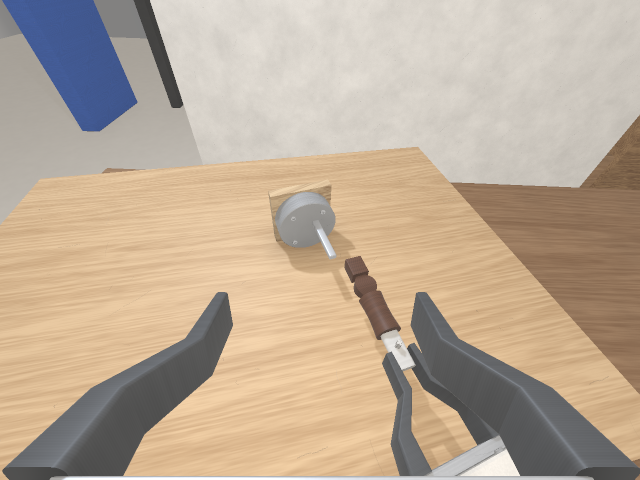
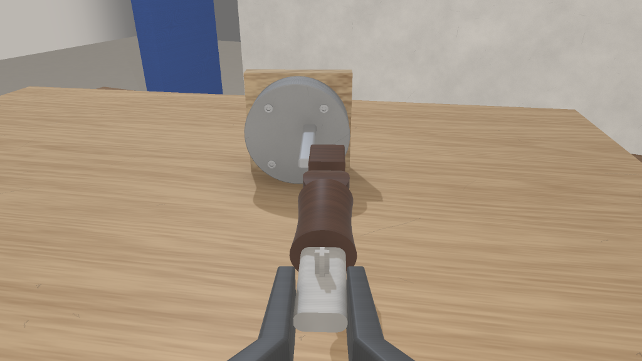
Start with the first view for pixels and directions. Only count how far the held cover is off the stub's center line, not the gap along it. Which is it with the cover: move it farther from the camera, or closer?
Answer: Move it farther from the camera, 6.9 mm.
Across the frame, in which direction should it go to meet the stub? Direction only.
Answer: left
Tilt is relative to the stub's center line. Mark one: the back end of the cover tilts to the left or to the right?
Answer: left
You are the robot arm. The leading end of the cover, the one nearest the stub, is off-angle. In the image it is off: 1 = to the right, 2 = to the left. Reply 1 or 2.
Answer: 1
